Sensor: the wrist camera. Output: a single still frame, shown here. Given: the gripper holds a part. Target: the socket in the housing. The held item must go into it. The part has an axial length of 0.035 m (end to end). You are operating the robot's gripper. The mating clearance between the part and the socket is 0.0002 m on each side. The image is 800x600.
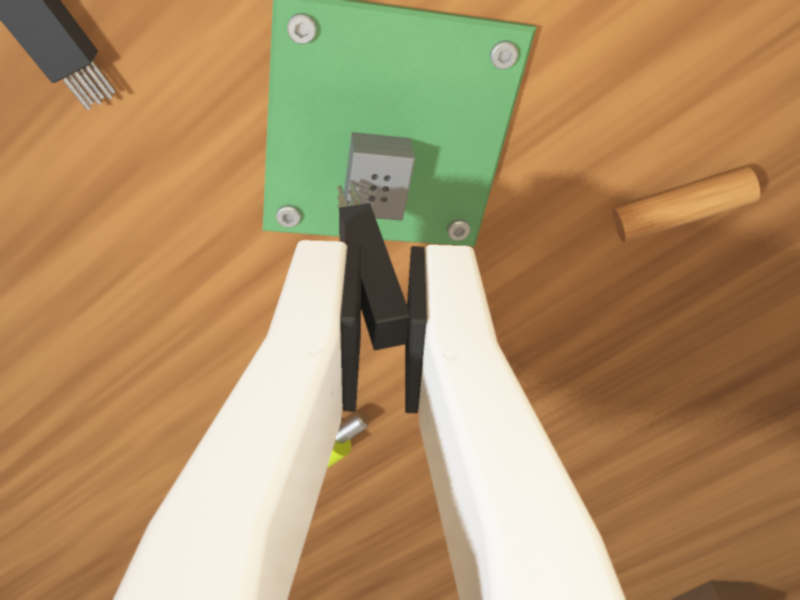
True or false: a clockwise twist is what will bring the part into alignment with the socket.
True

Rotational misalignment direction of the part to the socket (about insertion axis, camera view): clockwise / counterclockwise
counterclockwise

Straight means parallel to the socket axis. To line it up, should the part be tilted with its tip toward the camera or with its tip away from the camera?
Tilt it 13° with its tip away from the camera.

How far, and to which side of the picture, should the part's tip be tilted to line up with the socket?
9° to the right

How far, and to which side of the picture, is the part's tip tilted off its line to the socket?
9° to the left

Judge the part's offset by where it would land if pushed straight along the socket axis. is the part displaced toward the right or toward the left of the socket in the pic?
toward the left

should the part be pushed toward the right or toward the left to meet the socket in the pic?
toward the right

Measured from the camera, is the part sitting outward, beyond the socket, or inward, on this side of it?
Inward

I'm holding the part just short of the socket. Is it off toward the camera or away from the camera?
It's off toward the camera.
